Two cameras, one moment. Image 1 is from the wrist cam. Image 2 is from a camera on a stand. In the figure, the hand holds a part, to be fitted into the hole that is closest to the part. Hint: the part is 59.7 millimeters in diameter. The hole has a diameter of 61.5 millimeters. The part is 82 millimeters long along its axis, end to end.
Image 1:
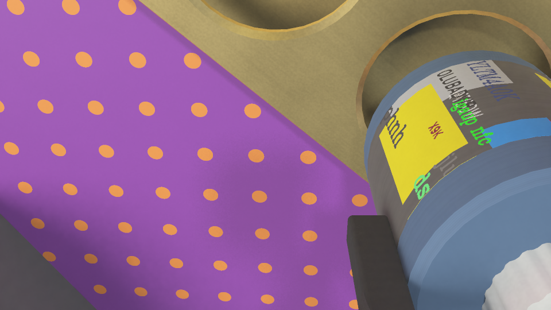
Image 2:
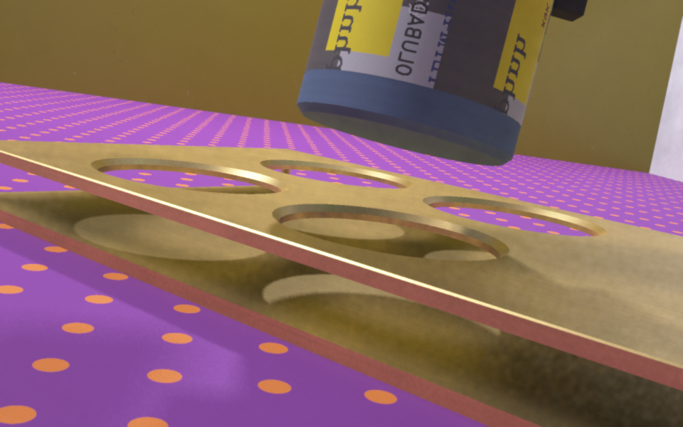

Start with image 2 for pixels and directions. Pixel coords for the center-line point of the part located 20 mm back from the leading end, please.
x=420, y=68
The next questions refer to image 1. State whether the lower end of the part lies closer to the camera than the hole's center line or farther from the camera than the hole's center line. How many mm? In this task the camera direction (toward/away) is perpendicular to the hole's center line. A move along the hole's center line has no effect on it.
1 mm closer
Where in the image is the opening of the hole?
x=455, y=104
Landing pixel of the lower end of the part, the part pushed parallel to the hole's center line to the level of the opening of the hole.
x=453, y=103
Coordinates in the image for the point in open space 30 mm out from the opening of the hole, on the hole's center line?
x=467, y=156
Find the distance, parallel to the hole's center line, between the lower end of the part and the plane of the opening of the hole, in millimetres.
25 mm
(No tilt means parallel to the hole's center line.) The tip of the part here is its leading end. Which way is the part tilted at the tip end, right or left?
Left
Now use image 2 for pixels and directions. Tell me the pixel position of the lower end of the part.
x=401, y=140
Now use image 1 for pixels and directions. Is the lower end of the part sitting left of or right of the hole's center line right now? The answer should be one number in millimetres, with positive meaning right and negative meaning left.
0
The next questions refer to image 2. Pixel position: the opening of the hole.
x=390, y=228
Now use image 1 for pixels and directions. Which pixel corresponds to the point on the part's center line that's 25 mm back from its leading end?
x=488, y=187
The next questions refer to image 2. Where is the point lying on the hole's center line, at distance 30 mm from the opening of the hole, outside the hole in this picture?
x=407, y=120
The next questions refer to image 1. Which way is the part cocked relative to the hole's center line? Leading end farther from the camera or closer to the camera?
farther
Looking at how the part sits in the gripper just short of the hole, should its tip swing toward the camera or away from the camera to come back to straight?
Its tip should swing 5° toward the camera.
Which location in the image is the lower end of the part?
x=463, y=145
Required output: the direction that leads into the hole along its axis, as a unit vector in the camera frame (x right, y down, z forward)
[0.12, -0.57, 0.81]
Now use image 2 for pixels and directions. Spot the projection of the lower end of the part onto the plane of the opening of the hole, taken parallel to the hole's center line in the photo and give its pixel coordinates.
x=387, y=228
